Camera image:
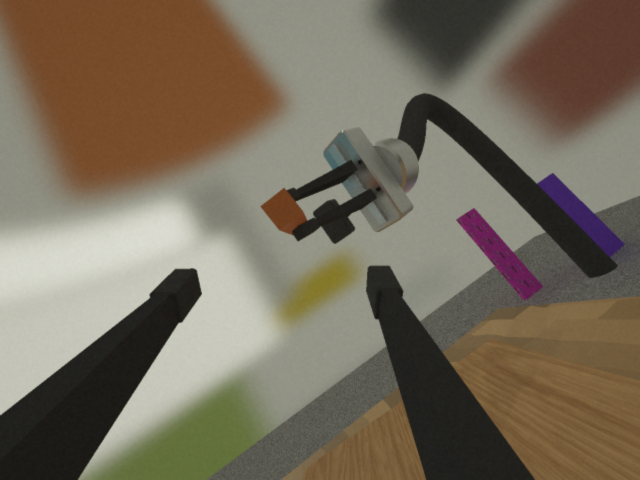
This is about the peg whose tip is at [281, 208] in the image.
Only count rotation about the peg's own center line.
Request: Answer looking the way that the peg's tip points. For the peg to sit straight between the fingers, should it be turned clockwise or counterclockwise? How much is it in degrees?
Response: Counterclockwise, 5°
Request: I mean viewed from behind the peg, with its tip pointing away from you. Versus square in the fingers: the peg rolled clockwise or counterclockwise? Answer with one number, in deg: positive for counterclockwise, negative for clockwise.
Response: -5
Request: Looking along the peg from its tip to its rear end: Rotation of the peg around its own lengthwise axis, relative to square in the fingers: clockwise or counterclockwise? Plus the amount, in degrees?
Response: Counterclockwise, 5°
